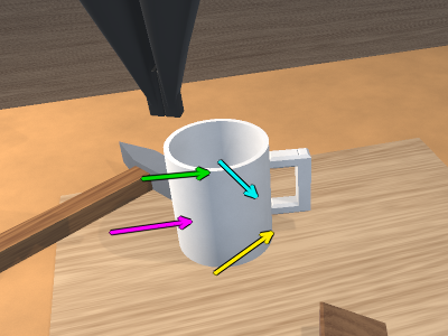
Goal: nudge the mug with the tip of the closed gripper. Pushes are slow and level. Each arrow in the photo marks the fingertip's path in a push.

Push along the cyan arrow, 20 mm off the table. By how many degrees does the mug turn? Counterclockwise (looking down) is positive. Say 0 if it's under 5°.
-24
